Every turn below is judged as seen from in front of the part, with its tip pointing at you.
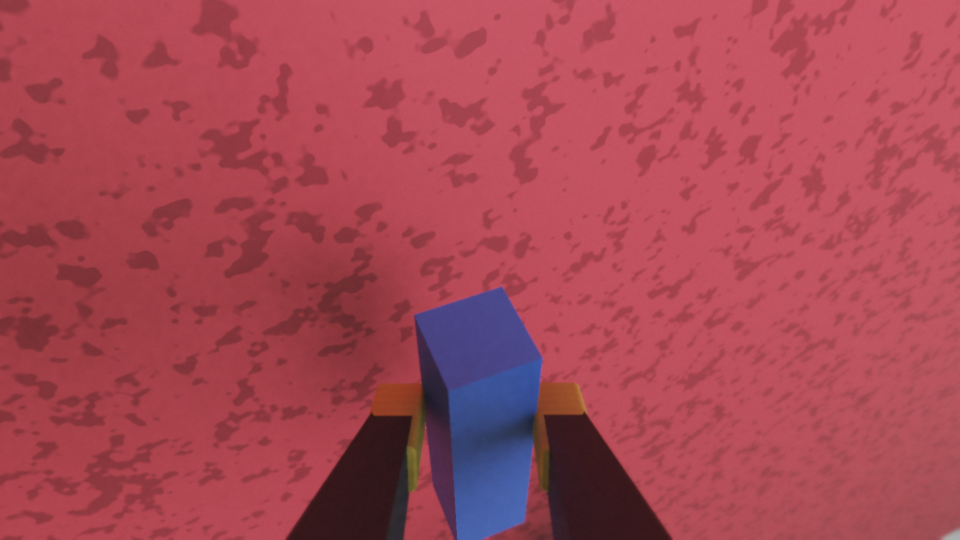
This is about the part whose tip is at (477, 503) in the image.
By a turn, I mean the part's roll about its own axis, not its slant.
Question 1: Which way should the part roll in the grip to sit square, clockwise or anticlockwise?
Anticlockwise

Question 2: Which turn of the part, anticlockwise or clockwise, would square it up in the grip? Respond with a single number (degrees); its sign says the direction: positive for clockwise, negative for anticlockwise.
-22
